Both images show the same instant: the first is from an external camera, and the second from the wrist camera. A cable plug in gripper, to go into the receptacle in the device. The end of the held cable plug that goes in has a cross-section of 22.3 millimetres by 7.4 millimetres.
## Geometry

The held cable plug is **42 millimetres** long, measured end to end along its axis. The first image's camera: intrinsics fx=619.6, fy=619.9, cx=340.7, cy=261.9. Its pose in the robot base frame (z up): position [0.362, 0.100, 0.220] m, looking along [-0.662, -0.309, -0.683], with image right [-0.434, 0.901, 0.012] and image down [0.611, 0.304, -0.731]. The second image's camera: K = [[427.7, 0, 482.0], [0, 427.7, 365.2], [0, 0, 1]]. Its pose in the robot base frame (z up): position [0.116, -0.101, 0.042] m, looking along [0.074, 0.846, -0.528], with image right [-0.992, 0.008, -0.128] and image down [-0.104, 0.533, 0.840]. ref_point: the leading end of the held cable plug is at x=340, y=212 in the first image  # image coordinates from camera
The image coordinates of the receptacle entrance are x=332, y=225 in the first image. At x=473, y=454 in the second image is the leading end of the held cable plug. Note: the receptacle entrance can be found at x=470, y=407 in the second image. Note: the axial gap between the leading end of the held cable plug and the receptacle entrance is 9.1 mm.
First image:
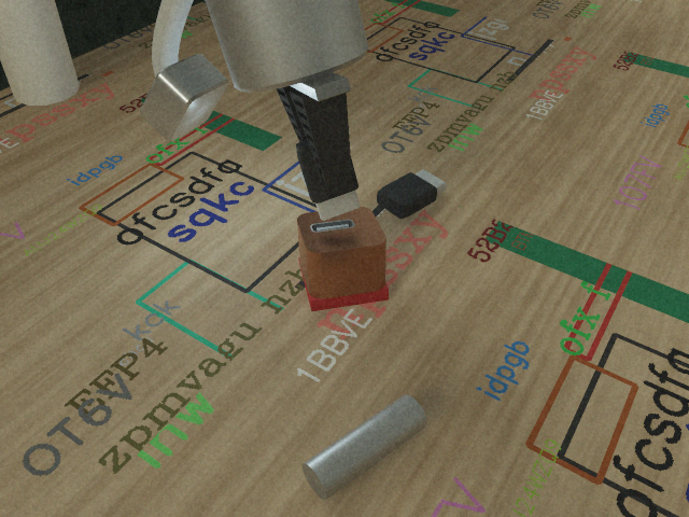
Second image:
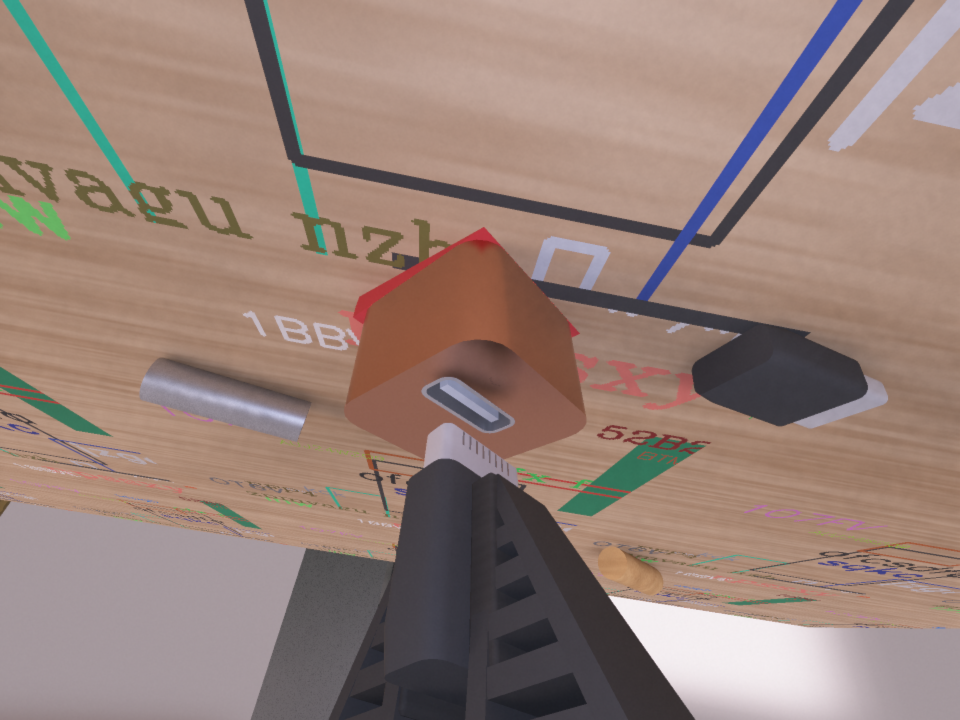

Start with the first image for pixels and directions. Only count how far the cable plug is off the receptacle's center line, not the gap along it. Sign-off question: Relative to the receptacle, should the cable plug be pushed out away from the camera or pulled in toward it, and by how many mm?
Out away from the camera, 1.5 mm
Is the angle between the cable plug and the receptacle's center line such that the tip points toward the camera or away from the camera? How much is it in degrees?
Toward, 7°
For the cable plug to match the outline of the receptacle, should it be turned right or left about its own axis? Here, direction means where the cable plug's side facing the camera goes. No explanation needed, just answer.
Left
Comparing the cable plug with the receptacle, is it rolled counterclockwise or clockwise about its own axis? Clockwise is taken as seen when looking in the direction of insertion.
Counterclockwise
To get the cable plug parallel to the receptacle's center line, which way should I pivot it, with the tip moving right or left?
Left
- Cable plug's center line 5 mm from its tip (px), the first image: x=337, y=204
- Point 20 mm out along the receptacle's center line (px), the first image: x=331, y=193
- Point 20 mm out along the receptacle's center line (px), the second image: x=469, y=495
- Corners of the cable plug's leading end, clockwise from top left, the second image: x=423, y=436, x=448, y=418, x=520, y=470, x=496, y=485
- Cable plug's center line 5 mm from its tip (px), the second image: x=473, y=473
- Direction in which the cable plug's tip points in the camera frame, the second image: [0.00, -0.60, 0.80]
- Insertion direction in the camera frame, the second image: [-0.01, -0.78, 0.62]
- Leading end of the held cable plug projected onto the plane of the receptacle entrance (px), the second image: x=474, y=418
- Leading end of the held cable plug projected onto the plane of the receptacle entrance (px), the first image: x=340, y=226
